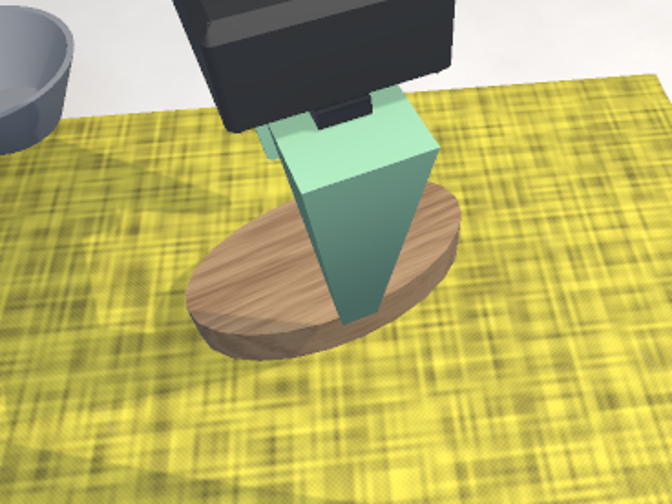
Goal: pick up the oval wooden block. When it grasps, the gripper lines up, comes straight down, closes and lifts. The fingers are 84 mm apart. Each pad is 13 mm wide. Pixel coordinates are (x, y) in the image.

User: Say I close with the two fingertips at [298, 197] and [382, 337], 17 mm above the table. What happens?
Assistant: It's held firmly, and lifts cleanly.
